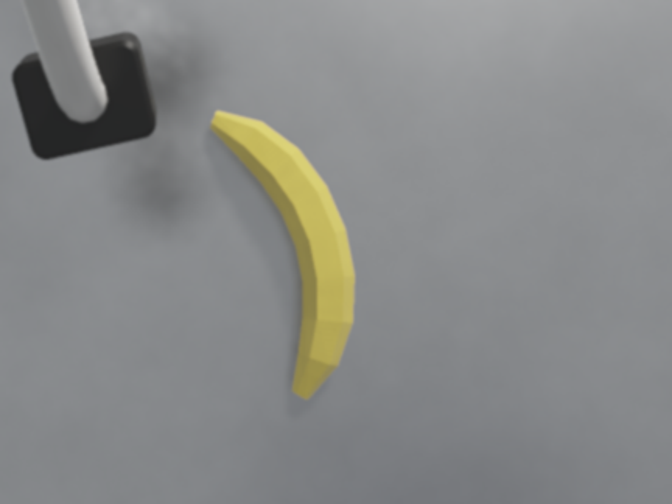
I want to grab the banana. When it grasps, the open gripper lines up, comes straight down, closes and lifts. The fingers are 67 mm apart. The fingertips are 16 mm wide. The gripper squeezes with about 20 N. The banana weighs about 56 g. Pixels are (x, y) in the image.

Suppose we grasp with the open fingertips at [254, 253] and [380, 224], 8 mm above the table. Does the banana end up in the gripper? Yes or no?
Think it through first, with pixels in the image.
Way in: clear.
The fingers overlap it by 16 mm from their tips.
Width at the pads: 27 mm
Once gripped, the pads press on it about 5° from head-on.
Weight: about 56 g
Center of mass: [305, 242], 8 mm horizontally from the middle of where it's gripped
The pads can hold that.
Answer: Yes
